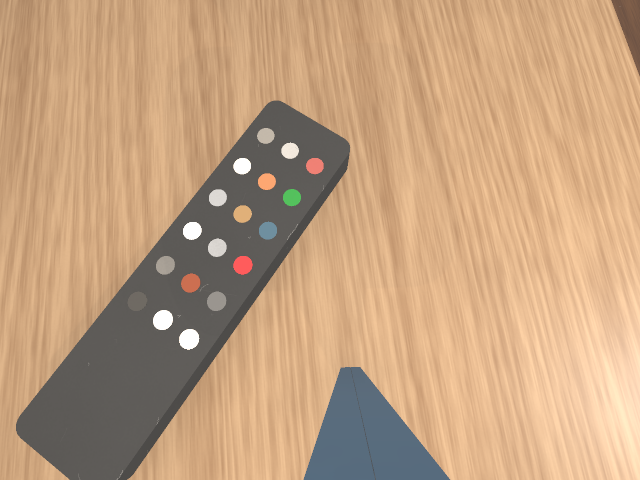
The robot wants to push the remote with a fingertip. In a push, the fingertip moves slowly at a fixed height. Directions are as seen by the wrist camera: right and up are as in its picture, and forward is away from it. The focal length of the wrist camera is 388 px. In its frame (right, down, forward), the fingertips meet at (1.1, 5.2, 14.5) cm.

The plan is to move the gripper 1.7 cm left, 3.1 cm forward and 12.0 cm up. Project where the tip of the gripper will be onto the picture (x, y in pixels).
(307, 90)

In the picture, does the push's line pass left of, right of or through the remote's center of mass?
Right of it

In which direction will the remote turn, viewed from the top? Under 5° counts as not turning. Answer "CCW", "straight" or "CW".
CCW
